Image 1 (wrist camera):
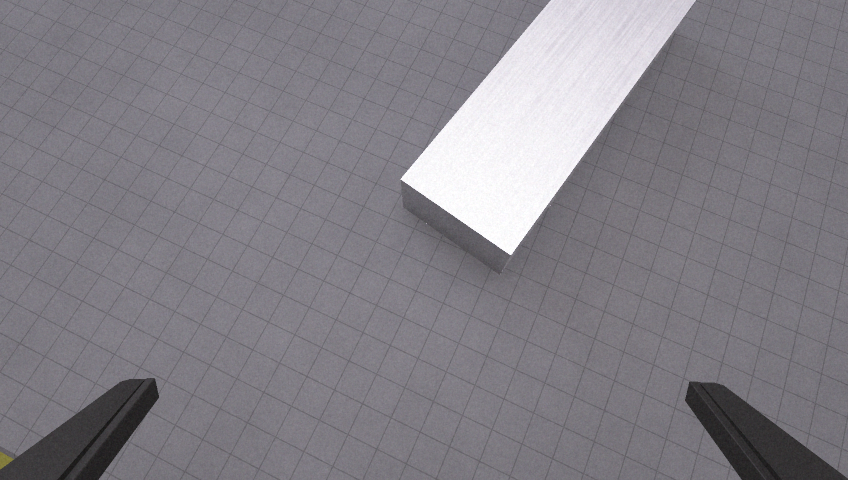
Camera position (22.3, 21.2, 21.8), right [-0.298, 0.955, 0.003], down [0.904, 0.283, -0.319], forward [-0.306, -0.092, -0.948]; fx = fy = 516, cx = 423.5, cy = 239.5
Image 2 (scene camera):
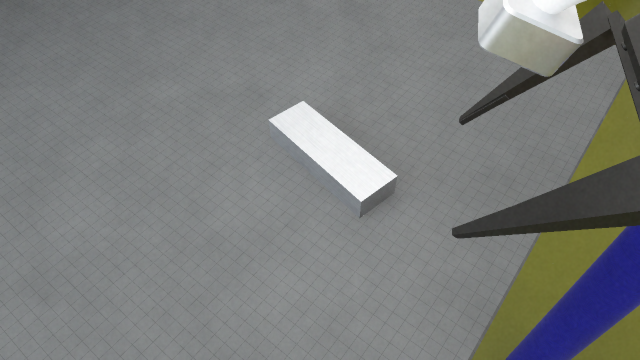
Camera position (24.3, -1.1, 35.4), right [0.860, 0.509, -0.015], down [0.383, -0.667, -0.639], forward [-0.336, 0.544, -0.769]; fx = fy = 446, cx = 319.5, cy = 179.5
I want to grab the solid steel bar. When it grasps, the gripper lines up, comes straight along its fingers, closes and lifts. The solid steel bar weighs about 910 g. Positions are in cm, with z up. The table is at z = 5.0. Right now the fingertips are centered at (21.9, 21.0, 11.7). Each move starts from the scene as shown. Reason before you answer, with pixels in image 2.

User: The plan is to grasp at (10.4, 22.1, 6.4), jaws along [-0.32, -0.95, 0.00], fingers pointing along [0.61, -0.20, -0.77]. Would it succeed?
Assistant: Open fingertips: (278, 182) and (363, 127)
Their height above the table: 1.4 cm
Way in: clear.
The fingers overlap it by 1.3 cm from their tips.
Width at the pads: 4.0 cm
Once gripped, the pads press on it head-on.
Weight: about 910 g
Center of mass: (329, 155)
The pads can hold that.
Answer: Yes.

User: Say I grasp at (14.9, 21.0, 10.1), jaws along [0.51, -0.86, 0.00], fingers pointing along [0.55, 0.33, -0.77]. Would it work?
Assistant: Open fingertips: (361, 108) and (370, 201)
Their height above the table: 5.1 cm
Way in: clear.
Between the pads: nothing. They close 3.6 cm short of it.
Answer: No.

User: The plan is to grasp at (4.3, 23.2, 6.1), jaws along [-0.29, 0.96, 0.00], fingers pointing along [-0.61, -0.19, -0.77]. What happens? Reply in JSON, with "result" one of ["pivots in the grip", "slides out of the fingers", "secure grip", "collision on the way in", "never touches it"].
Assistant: Open fingertips: (257, 163) and (288, 93)
Their height above the table: 1.1 cm
Way in: clear.
The fingers overlap it by 1.7 cm from their tips.
They meet a corner or a slope.
That's too steep for friction to hold.
Answer: {"result": "slides out of the fingers"}

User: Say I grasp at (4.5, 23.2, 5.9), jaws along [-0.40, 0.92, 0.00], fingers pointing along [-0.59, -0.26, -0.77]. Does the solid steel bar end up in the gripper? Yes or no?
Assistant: Open fingertips: (265, 166) and (284, 94)
Their height above the table: 0.9 cm
Way in: clear.
The fingers overlap it by 2.0 cm from their tips.
They meet a corner or a slope.
That's too steep for friction to hold.
Answer: No

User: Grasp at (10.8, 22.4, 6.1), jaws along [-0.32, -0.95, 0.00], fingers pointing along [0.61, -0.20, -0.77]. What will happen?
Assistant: Open fingertips: (285, 185) and (368, 130)
Their height above the table: 1.1 cm
Way in: clear.
The fingers overlap it by 1.7 cm from their tips.
Width at the pads: 4.0 cm
Once gripped, the pads press on it head-on.
Weight: about 910 g
Center of mass: (329, 155)
The pads can hold that.
Answer: It's held firmly, and lifts cleanly.
